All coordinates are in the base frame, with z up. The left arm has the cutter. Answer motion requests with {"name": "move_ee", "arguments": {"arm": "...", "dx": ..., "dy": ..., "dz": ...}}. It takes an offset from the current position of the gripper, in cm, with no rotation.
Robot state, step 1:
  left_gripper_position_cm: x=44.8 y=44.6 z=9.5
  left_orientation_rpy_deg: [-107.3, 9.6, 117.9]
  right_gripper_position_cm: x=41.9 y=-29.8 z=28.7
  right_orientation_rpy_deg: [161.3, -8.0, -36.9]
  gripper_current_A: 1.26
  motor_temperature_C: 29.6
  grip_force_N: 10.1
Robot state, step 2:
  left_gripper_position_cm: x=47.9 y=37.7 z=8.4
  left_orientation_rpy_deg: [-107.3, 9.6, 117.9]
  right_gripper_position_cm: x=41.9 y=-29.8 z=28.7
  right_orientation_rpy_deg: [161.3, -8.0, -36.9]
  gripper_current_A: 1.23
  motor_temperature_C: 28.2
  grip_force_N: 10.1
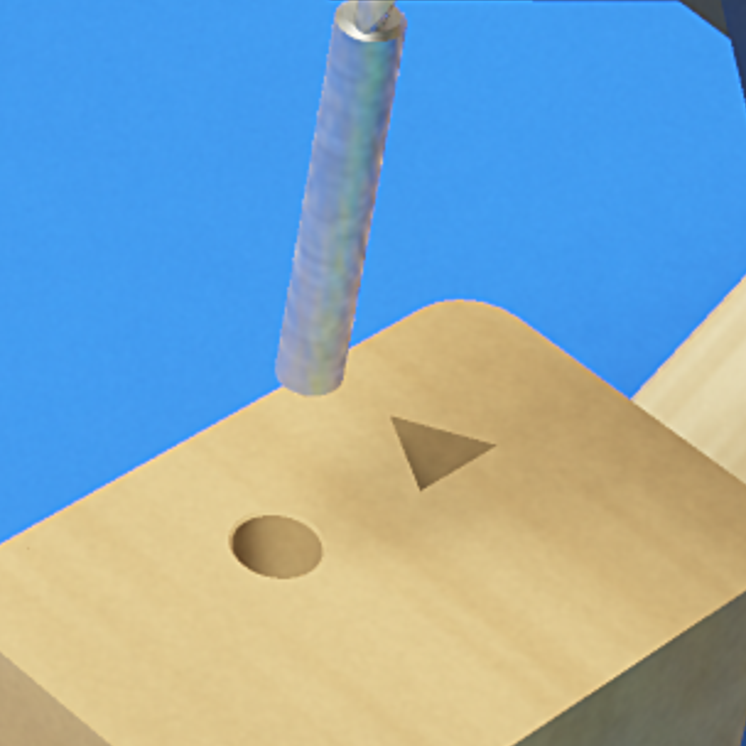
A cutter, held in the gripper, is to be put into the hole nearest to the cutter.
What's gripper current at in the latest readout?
1.23 A

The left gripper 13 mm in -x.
{"name": "move_ee", "arguments": {"arm": "left", "dx": -1.3, "dy": 0.0, "dz": 0.0}}
